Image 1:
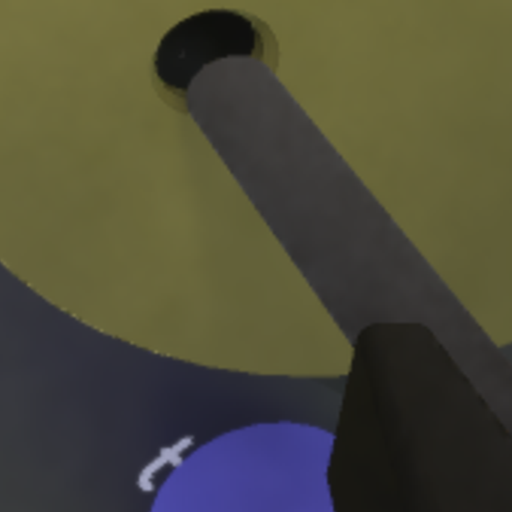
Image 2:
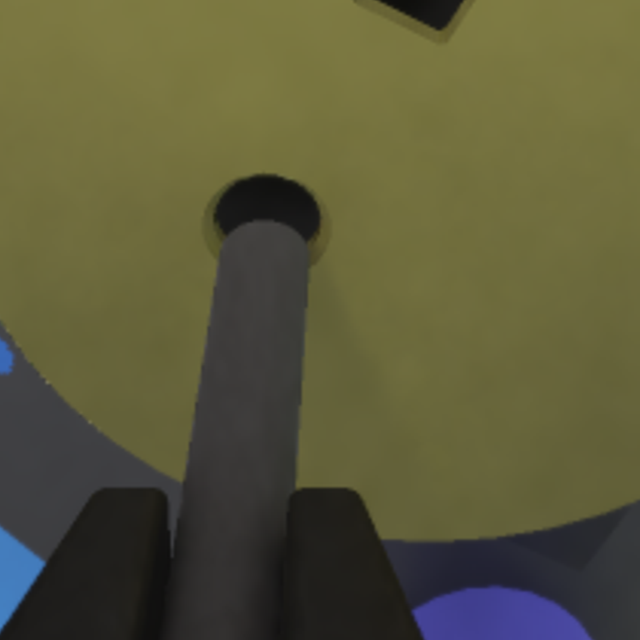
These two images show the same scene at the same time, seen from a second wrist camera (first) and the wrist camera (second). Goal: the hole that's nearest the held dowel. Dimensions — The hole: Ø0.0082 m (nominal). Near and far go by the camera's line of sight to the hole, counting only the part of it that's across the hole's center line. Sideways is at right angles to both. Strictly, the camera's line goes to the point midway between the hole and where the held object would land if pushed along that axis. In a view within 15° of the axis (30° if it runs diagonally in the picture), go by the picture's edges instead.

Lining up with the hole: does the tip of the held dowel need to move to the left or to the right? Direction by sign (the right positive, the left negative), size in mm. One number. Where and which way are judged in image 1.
+0.4

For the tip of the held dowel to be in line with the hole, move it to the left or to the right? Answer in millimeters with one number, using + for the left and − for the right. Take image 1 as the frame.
-0.4

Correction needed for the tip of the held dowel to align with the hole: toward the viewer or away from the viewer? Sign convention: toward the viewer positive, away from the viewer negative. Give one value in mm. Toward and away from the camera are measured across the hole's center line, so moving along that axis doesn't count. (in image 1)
+0.5
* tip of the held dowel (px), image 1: [227, 88]
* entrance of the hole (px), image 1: [214, 63]
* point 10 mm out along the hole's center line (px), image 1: [295, 169]
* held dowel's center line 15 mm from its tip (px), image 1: [361, 265]
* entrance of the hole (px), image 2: [266, 228]
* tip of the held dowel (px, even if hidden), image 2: [265, 253]
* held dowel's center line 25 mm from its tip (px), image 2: [228, 589]
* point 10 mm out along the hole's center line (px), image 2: [255, 334]
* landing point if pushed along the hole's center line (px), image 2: [267, 235]
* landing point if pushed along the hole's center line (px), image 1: [213, 70]

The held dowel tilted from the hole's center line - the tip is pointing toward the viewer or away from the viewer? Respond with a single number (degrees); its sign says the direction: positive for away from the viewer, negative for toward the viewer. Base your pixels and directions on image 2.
0

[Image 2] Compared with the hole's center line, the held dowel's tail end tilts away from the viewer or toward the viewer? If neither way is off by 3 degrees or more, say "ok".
ok

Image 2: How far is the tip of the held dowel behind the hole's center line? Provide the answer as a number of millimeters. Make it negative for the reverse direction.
+0.6

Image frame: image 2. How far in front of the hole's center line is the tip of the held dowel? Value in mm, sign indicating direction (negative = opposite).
-0.6
